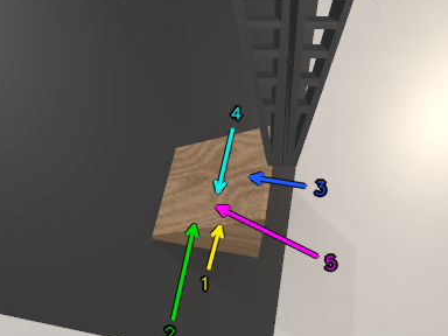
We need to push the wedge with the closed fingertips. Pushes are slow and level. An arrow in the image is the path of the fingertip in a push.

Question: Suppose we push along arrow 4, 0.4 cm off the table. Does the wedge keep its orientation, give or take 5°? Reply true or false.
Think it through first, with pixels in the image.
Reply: The push goes from [232, 129] to [218, 191].
In the image, it goes mostly down.
The center of mass is at [229, 190]. Projected to the push's height, it's at [228, 198].
The push's line passes left of the center of mass.
Pushing down, left of the center of mass, turns it counterclockwise.
Answer: false
